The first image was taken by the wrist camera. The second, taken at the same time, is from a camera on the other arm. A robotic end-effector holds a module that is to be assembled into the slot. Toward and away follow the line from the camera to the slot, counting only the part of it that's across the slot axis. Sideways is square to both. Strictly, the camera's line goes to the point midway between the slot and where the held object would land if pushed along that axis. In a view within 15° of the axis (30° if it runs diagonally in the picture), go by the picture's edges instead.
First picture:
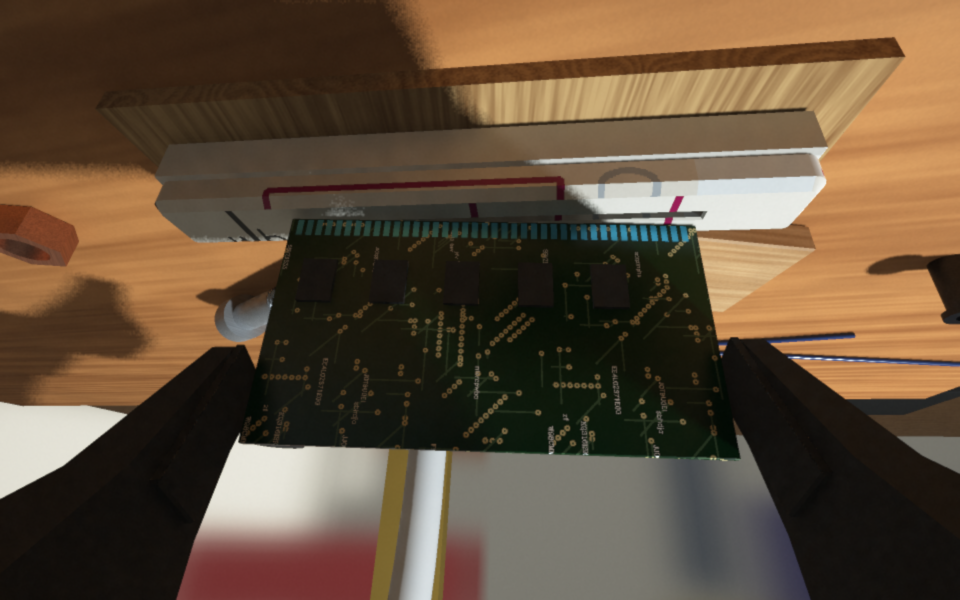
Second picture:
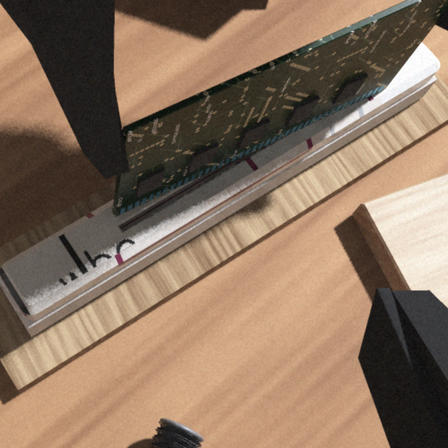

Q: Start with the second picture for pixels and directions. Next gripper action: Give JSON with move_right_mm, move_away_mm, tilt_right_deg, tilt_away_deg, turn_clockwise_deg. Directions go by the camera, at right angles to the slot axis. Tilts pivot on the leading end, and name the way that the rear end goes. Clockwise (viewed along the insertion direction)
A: {"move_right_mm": 0.1, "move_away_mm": 0.2, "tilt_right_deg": -2, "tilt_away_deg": 1, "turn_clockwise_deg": -5}
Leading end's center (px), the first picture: (491, 223)
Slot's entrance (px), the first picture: (492, 221)
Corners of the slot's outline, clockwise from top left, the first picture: (306, 223), (696, 212), (693, 218), (311, 229)
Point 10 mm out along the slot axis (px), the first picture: (490, 263)
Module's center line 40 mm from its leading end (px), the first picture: (485, 422)
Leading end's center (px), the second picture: (254, 147)
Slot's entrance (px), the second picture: (255, 148)
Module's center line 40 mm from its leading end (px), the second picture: (299, 61)
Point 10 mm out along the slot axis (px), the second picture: (263, 129)
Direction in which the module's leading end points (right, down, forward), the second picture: [-0.05, 0.34, 0.94]
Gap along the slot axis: 0.5 mm
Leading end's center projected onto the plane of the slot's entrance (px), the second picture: (254, 148)
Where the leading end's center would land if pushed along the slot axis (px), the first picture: (491, 221)

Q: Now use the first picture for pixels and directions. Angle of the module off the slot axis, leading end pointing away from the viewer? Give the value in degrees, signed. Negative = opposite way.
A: -2

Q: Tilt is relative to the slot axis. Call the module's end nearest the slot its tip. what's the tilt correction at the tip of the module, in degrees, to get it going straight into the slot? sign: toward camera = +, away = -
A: -2°
